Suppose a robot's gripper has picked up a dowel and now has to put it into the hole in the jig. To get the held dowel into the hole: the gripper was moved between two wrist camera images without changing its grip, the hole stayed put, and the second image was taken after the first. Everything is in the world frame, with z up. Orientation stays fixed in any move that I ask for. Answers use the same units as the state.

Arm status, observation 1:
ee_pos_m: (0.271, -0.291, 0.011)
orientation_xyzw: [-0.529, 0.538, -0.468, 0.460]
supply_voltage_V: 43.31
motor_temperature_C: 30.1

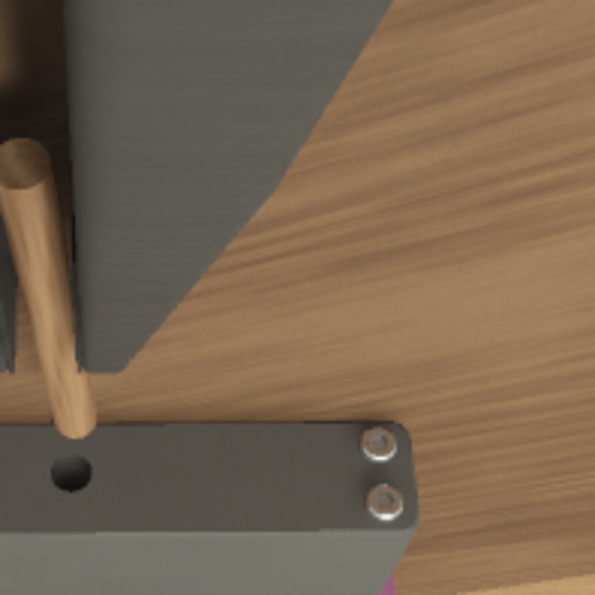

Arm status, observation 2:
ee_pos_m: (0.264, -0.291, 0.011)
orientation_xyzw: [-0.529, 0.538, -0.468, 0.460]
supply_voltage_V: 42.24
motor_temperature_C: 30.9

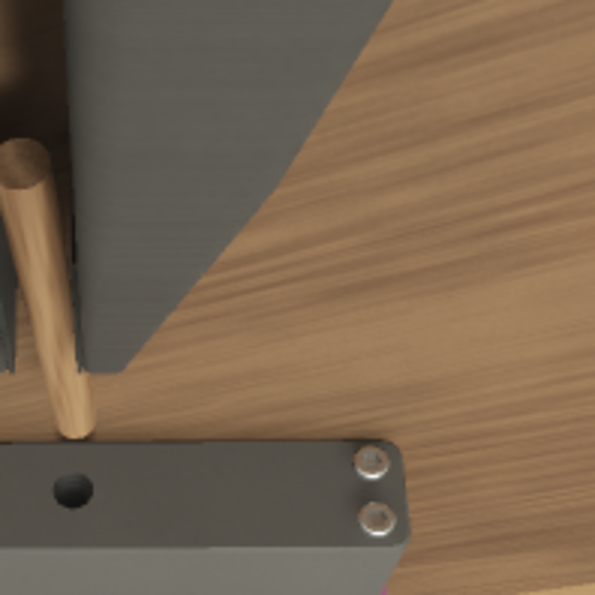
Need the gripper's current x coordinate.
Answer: 0.264 m
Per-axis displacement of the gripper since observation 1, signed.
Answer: (-0.007, 0.000, 0.000)
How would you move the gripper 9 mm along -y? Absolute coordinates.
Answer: (0.264, -0.300, 0.011)
